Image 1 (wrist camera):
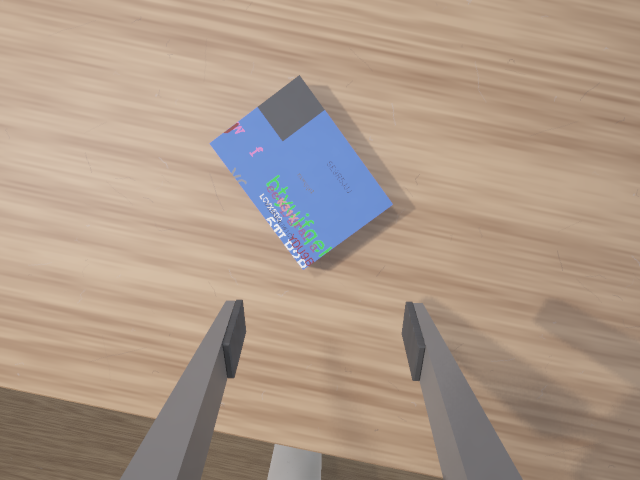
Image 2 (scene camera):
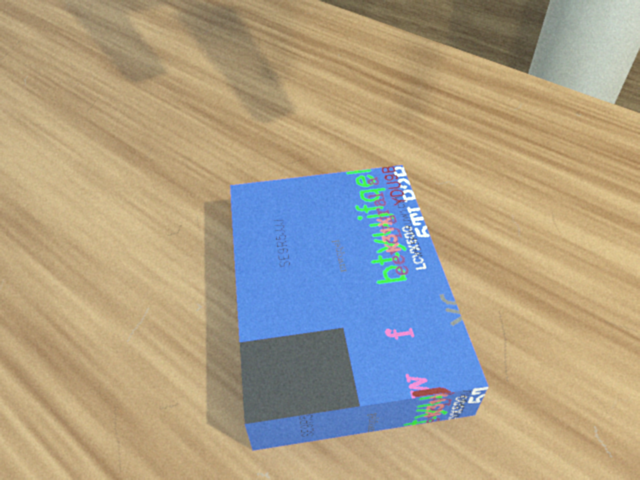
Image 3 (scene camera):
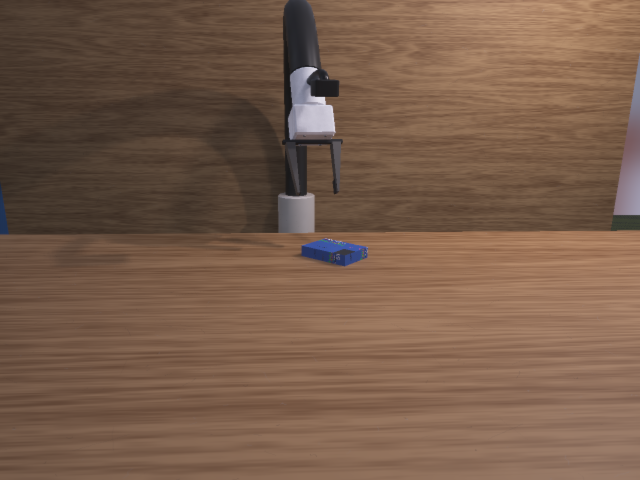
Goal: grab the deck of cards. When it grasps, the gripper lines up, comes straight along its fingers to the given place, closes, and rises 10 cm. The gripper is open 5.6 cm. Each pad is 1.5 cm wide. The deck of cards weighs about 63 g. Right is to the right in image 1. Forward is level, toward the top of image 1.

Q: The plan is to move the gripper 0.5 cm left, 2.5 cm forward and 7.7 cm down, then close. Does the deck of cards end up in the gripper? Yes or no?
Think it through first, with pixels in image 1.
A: Open fingertips: (262, 233) and (366, 234)
Their height above the table: 1.2 cm
Way in: a finger hits the deck of cards at (367, 222).
Answer: No

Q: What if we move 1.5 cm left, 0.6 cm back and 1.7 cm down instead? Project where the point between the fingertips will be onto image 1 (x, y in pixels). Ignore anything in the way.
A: (287, 320)

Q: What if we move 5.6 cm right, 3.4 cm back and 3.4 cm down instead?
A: (451, 372)

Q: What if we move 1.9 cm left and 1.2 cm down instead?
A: (273, 308)

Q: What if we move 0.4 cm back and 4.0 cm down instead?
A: (324, 302)
